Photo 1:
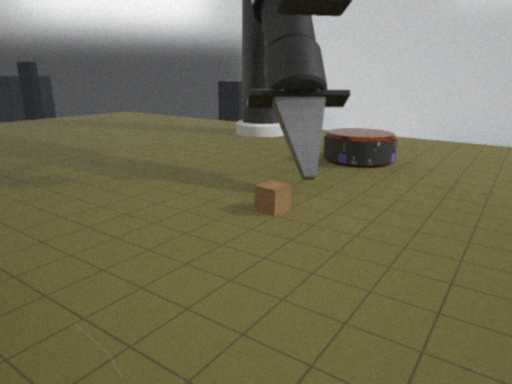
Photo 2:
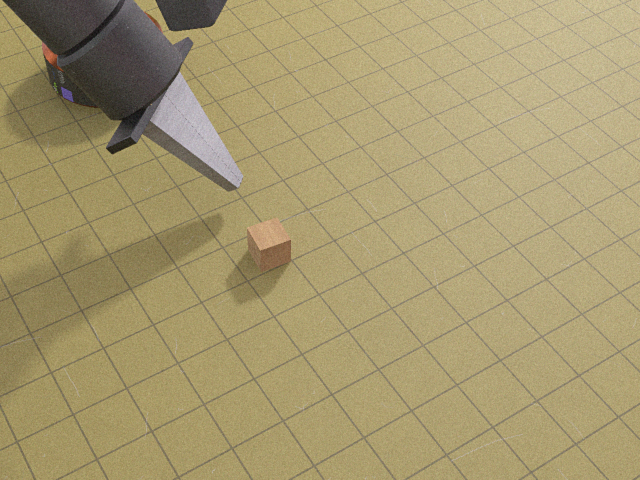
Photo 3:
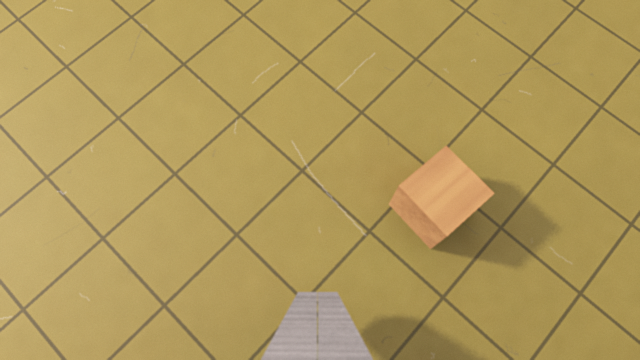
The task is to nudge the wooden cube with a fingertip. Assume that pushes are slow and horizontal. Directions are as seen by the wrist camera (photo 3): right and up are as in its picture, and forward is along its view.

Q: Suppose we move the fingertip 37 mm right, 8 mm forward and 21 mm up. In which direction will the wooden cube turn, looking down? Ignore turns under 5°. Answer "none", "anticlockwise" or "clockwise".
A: anticlockwise
